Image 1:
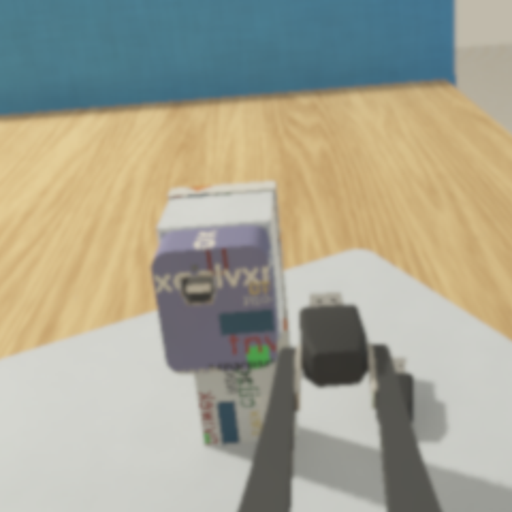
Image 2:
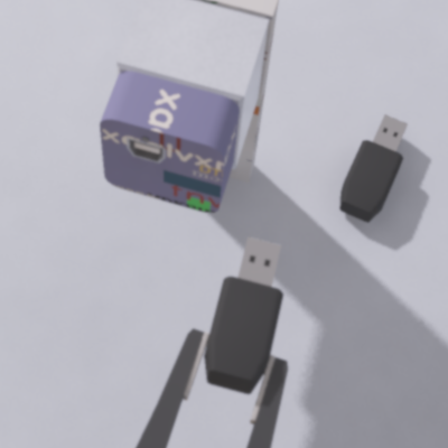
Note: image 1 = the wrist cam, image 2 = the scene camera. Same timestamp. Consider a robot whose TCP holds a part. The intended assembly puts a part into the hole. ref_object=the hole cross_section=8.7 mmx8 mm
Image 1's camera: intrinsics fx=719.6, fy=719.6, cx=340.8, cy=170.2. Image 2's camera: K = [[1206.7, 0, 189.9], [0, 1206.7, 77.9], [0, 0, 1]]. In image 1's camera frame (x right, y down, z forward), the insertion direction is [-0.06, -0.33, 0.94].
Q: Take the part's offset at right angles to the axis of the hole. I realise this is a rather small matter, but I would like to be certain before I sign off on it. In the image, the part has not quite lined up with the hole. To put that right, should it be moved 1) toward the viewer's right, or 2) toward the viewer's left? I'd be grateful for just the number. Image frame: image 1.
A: 2
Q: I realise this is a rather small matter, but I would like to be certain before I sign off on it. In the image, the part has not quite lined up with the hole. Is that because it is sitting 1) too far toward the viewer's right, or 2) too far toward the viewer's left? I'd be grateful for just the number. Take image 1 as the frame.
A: 1
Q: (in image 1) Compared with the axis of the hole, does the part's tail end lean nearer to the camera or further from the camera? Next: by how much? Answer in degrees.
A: nearer, 8°
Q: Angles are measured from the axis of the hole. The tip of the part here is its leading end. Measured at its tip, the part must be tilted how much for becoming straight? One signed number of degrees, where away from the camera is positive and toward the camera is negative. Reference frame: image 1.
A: -8°
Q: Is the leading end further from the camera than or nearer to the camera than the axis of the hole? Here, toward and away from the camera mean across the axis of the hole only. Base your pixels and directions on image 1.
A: nearer
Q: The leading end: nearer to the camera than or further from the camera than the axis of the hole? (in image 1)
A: nearer
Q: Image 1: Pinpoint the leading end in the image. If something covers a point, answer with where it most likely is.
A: (325, 306)
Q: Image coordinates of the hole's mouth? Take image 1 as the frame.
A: (198, 289)
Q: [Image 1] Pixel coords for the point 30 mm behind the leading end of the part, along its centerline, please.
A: (335, 359)
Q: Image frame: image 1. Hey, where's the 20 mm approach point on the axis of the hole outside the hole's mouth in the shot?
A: (187, 329)
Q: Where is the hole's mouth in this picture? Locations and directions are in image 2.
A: (146, 151)
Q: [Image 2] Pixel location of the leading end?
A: (262, 248)
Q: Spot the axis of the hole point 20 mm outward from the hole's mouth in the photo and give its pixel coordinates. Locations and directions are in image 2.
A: (120, 222)
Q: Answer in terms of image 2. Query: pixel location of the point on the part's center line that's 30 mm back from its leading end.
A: (235, 362)
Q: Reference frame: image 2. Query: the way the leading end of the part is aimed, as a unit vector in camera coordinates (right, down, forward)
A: [0.24, -0.75, 0.61]
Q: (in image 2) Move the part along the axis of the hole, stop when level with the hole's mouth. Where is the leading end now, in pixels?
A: (280, 186)
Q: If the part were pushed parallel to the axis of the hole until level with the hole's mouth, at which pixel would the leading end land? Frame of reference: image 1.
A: (323, 275)
